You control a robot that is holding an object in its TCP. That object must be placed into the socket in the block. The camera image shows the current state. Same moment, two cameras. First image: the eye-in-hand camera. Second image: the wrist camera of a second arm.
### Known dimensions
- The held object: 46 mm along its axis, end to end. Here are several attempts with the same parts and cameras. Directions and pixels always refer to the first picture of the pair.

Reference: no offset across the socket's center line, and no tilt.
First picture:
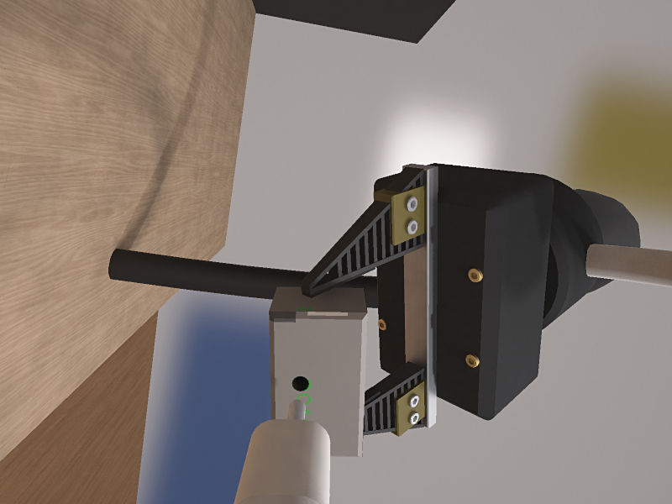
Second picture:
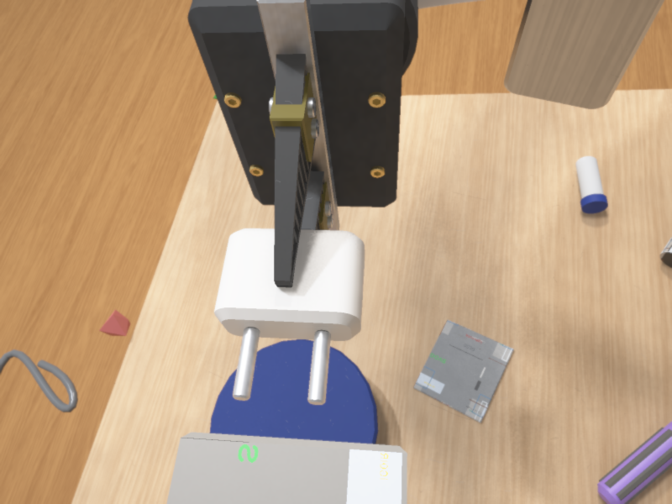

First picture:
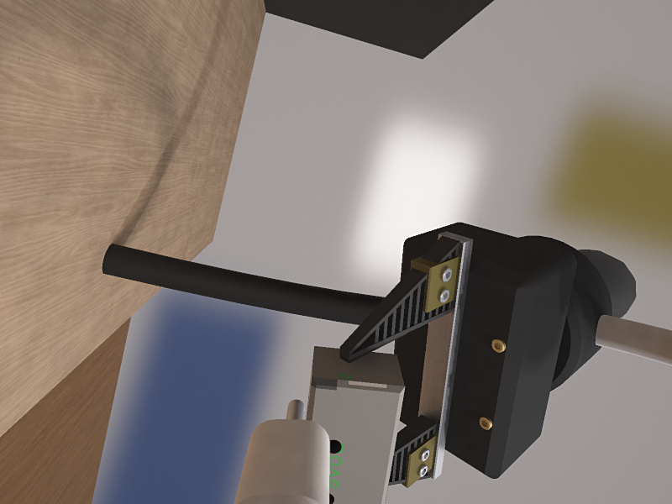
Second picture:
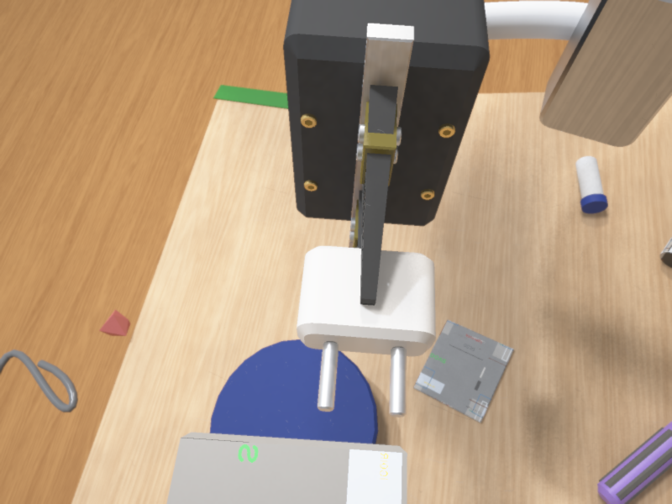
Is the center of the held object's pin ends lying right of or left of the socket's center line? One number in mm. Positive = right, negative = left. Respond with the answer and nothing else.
-10.0
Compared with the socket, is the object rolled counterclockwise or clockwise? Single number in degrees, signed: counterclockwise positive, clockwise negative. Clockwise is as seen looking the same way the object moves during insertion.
5.6
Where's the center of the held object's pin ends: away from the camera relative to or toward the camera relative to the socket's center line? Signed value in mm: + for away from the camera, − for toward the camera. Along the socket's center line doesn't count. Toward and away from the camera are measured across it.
-20.8
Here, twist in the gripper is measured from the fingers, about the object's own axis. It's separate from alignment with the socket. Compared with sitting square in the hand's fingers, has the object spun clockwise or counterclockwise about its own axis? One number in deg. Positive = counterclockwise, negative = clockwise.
0.0
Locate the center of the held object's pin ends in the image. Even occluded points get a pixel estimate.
(296, 436)
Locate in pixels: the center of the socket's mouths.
(330, 473)
